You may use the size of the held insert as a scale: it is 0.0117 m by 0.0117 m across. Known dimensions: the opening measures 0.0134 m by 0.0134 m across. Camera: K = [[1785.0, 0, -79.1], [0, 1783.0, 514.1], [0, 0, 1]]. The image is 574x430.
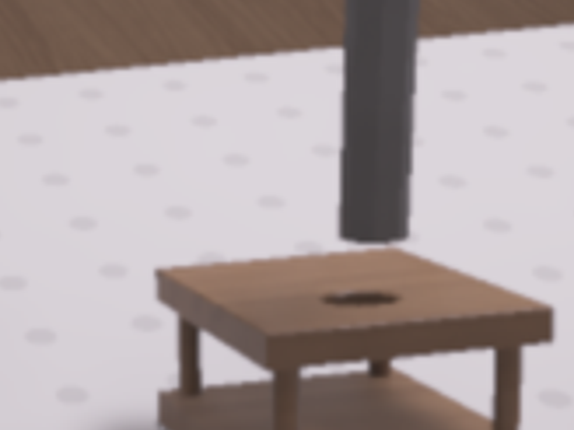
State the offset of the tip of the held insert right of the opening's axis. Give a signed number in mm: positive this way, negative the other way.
2
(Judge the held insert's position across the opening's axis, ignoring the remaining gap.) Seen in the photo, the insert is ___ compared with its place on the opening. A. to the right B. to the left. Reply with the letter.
A
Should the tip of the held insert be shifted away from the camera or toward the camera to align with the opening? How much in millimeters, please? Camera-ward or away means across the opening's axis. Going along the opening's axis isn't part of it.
Unclear from this view: probably between 10 mm toward and 4 mm away. I'd look again from closer, or from another side.
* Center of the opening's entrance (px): [360, 298]
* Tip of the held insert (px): [373, 239]
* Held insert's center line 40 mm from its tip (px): [381, 10]
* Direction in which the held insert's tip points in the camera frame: [0.04, 0.95, 0.31]
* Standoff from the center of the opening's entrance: 11 mm
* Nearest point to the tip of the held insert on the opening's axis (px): [361, 240]
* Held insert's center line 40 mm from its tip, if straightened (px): [377, 10]
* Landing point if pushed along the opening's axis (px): [372, 297]
